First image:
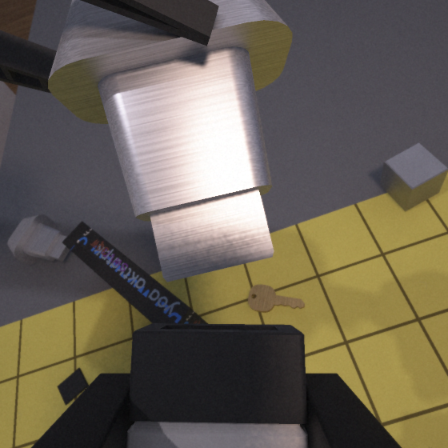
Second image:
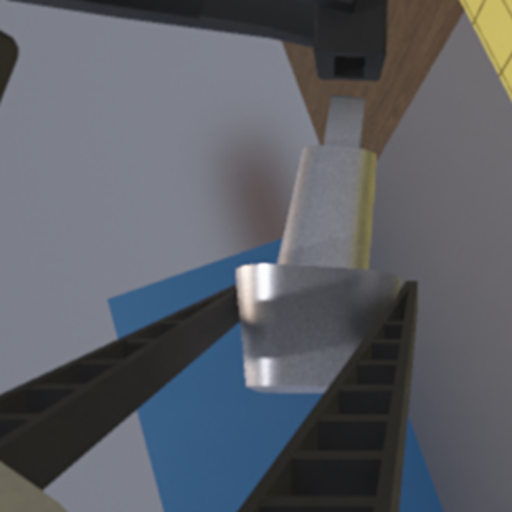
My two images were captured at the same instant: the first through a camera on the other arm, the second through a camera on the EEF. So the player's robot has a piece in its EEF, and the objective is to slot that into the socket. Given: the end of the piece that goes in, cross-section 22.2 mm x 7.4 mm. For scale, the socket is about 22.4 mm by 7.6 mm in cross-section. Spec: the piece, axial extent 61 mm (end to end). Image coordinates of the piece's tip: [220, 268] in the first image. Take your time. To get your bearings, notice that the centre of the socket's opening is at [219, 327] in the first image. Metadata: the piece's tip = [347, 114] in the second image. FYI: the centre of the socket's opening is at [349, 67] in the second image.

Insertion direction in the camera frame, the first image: [-0.01, 0.98, -0.21]
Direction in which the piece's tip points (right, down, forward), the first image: [0.23, 0.97, -0.11]
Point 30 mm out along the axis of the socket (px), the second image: [345, 191]
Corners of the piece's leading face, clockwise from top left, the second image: [332, 94], [364, 97], [361, 131], [333, 128]
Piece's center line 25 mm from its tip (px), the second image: [333, 215]
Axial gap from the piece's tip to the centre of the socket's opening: 11.5 mm
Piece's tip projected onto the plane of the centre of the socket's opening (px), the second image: [349, 67]
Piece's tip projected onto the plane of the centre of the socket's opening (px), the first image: [219, 327]
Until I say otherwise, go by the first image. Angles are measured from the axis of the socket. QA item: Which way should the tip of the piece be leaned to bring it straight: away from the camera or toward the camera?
The tip should be leaned 5° toward the camera.
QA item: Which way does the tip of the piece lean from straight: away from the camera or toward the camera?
The tip leans 5° away from the camera.
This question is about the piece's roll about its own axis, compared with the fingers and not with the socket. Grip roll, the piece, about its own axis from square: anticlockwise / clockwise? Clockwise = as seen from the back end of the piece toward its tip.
Clockwise
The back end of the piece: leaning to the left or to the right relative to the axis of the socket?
Left
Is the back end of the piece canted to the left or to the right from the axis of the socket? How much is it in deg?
14° left
